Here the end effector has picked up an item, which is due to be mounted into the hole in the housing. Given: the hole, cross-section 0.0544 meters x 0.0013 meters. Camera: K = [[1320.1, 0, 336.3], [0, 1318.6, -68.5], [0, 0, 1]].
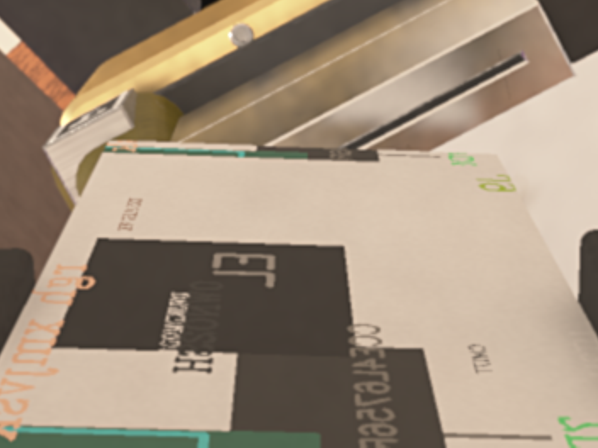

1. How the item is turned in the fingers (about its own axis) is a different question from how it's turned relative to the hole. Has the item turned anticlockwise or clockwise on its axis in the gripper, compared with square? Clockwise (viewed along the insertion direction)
Clockwise
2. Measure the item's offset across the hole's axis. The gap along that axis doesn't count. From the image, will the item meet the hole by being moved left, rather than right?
No
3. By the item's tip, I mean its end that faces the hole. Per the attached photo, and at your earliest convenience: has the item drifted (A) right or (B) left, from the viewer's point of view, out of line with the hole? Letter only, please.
B
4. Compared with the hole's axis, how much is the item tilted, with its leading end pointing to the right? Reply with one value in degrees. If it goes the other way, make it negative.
-1
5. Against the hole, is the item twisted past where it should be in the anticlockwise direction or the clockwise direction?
clockwise
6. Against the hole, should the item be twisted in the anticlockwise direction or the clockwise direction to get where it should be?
anticlockwise
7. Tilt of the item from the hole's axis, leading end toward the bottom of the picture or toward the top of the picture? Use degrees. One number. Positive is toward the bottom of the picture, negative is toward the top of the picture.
-1
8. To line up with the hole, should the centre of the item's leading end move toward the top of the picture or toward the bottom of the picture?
Down
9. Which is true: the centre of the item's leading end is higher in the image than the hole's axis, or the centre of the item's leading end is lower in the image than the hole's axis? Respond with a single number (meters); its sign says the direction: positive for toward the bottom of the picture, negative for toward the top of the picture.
-0.002
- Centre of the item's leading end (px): (303, 150)
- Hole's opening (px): (359, 143)
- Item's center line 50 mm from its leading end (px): (308, 286)
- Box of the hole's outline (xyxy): [200, 57, 519, 230]
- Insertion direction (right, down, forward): [-0.02, -0.09, 1.00]
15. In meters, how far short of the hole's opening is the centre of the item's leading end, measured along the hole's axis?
Can't tell exactly from nearly end-on: roughly 0.005 to 0.025 m. A side view would help.
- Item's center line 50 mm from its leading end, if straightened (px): (303, 276)
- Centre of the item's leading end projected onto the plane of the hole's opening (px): (303, 133)
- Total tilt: 1°
